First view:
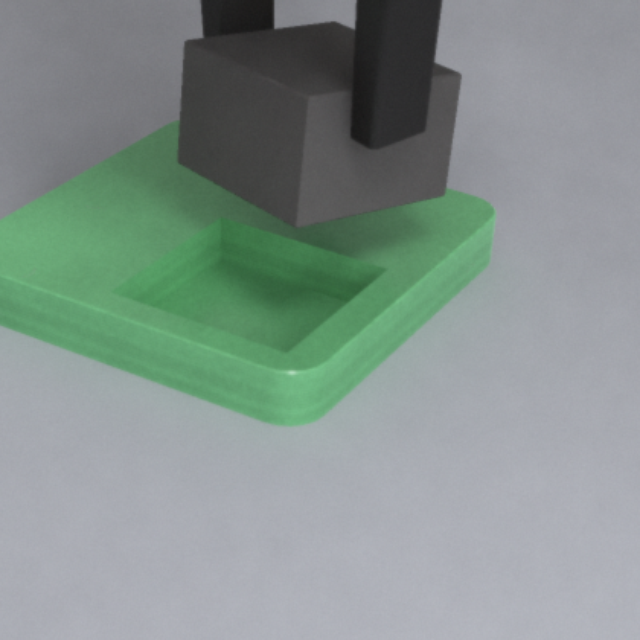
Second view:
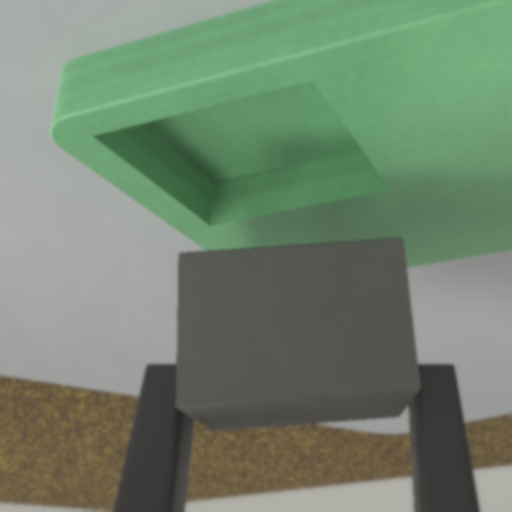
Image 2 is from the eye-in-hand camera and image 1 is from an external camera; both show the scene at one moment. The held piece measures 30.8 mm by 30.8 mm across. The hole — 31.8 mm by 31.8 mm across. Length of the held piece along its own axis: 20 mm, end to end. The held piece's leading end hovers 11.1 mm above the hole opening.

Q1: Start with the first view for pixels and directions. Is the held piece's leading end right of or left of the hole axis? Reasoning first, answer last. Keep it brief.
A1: Leading end at [310, 180], hole at [251, 280]
Gap along the axis ≈ 11.1 mm
Pushed straight in, it lands at [306, 242]
Its miss has a component of 53.1 px right
Scale that way ≈ 6.21 px/mm
Offset = 53.1 / 6.21 = 8.6 mm
So: Right
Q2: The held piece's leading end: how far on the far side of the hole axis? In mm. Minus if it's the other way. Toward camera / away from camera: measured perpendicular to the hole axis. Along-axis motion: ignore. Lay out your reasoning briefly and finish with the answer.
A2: The first view: leading end at [310, 180], hole at [251, 280]
The second view: leading end at [296, 275], hole at [252, 164]
Let g be the gap along the axis, d the offset away from the first view's camera, and s the offset to the right in the first view
s ≈ 8.6 mm
In the first view it looks 16.4 mm out along the axis: 0.88 g + 0.48 d - 0.01 s = 16.4
In the second view it looks 7.1 mm across the axis (right is positive): 0.84 d - 0.55 s = 7.1
Solving: g = 11.1 mm, d = 14.1 mm
So: 14.1
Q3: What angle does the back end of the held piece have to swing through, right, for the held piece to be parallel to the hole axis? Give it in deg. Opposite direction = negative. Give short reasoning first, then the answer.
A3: Leading end at [310, 180]
20 mm back along its center line: [322, 59]
If it were straight, that would be at [317, 62]
The difference has a component of 5.3 px right
At about 6.45 px/mm, that's 5.3 / 6.45 = 0.8 mm
Its back end leans asin(0.8 / 20) = 2° that way, so its leading end points left
So: -2
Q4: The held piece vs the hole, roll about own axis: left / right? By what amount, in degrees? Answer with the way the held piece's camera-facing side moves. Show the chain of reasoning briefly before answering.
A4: Across its leading end, its midline runs from [234, 195] to [381, 166]
Matched to the hole, that would run from [261, 206] to [355, 156]
So it's rolled about 21° left
So: Left, 21°
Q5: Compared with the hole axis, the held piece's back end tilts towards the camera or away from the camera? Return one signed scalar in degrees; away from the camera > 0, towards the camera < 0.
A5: 5
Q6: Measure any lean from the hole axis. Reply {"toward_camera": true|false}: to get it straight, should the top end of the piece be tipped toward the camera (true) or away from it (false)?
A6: {"toward_camera": true}
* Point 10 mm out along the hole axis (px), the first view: [254, 223]
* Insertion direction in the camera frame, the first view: [-0.05, 0.84, 0.54]
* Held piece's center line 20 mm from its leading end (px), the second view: [303, 410]
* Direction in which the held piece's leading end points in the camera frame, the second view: [-0.07, -0.90, 0.42]
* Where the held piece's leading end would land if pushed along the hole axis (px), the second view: [295, 210]
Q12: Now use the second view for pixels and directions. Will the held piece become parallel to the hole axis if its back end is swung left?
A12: Yes
